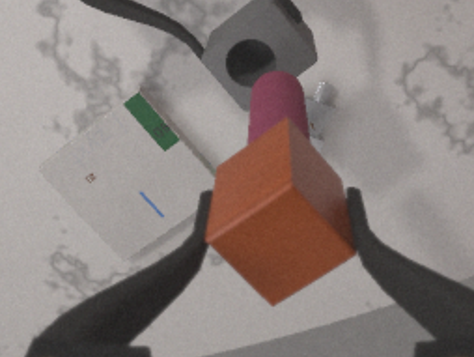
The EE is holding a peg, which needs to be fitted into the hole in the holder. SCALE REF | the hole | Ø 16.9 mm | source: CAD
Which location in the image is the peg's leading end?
(277, 95)
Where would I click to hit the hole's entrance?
(250, 63)
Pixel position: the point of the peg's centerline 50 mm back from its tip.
(279, 170)
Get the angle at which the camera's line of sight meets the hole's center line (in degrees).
18°
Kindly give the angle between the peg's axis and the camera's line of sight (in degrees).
21°
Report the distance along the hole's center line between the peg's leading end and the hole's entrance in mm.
18.6 mm
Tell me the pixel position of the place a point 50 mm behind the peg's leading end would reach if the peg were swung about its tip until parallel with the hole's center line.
(278, 169)
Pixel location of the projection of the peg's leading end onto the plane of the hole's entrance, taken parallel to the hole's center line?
(277, 76)
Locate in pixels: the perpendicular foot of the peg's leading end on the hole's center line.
(248, 82)
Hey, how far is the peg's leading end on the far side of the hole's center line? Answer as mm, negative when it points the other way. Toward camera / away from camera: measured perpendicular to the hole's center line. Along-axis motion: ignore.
4.1
